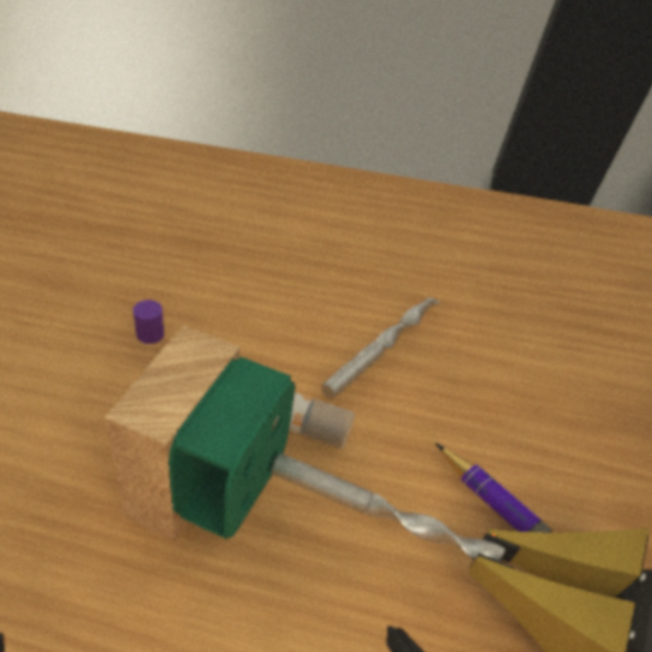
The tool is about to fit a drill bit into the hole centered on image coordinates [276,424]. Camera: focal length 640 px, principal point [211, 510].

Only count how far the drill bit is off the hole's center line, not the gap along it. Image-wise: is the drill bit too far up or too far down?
Too far down

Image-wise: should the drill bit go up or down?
Up

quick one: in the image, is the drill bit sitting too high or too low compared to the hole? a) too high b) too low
b

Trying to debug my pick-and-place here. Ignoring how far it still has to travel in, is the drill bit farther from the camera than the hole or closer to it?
Farther
